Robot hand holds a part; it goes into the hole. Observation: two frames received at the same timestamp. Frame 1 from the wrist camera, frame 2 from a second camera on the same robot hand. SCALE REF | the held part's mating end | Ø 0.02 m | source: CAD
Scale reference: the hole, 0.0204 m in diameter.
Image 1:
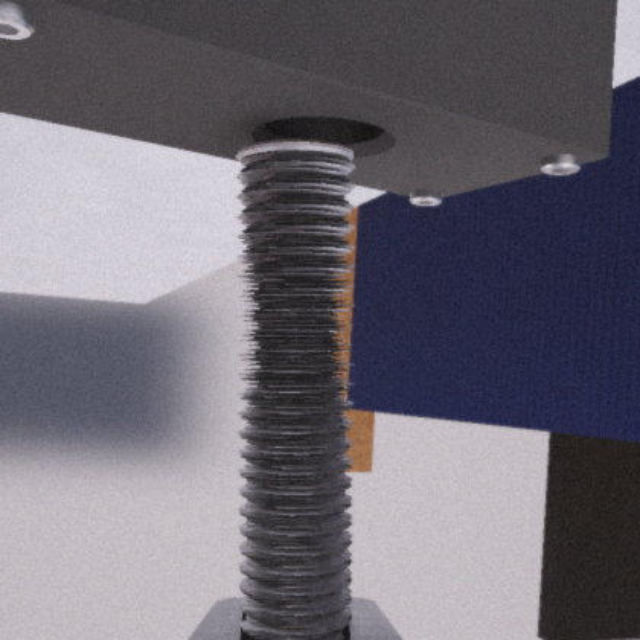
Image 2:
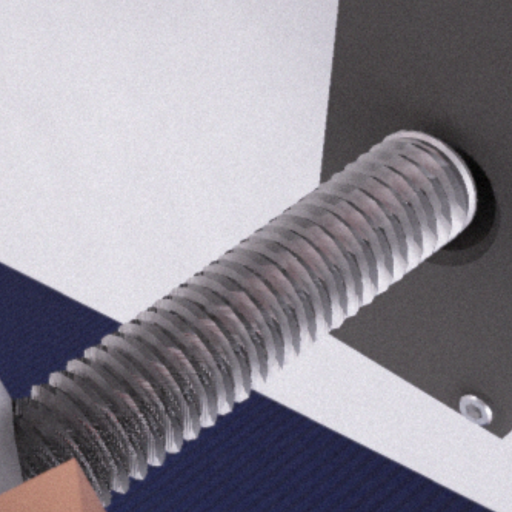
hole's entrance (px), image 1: (323, 139)
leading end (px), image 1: (295, 150)
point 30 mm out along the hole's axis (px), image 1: (313, 317)
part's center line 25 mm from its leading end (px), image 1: (295, 302)
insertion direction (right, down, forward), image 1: [0.06, -1.00, -0.01]
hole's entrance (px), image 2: (431, 202)
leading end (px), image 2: (426, 183)
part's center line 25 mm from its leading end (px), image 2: (318, 262)
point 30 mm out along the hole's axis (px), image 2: (310, 287)
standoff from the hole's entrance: 2.9 mm
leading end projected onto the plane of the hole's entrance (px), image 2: (437, 175)
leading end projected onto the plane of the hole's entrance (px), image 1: (296, 133)
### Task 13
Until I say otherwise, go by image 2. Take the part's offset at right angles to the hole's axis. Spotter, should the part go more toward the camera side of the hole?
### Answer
No
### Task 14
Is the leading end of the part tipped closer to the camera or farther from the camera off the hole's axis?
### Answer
closer
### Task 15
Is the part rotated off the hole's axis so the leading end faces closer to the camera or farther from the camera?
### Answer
closer
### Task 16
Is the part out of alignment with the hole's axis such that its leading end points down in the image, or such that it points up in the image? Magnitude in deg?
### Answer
1 deg up
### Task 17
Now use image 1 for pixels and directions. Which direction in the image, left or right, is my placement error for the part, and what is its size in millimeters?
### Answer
Left, 4.6 mm
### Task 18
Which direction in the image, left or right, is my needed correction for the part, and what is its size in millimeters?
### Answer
Right, 4.6 mm
